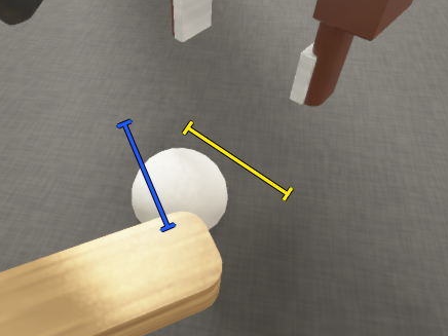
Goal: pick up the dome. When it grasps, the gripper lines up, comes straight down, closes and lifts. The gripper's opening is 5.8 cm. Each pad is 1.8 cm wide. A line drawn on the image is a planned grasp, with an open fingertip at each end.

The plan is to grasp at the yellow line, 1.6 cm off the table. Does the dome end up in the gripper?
No
